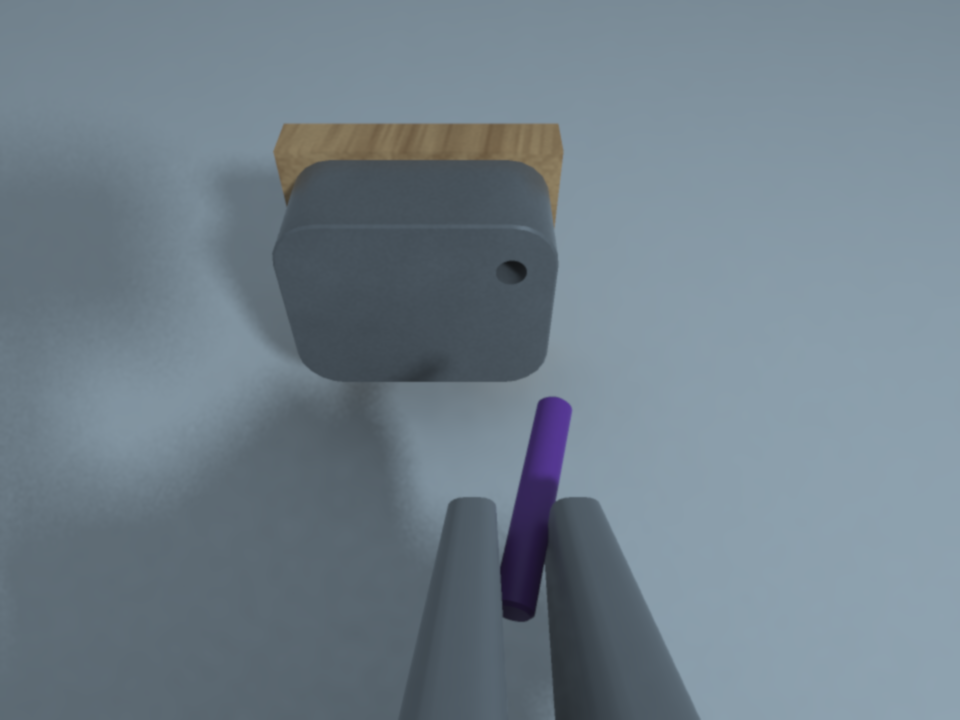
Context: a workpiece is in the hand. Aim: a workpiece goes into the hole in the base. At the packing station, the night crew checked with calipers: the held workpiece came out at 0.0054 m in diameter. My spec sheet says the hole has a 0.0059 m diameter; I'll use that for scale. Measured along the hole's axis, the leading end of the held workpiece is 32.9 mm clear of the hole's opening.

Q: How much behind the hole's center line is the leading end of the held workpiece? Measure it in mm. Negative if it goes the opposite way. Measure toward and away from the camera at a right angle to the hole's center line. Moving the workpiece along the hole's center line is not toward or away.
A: -1

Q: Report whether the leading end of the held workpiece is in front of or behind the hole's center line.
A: in front

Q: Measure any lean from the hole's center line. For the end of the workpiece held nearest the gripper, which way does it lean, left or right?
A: left

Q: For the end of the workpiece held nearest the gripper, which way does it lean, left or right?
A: left

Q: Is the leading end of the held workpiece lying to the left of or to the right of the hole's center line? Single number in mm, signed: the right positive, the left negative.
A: 5

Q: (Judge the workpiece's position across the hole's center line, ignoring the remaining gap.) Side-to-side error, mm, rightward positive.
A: 5 mm
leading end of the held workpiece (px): (555, 405)
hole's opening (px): (511, 272)
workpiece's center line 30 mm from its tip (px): (516, 594)
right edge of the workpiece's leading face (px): (569, 407)
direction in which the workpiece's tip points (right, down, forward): [0.24, -0.72, 0.65]
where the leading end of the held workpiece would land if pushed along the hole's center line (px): (539, 266)
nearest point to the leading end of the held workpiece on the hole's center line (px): (520, 412)
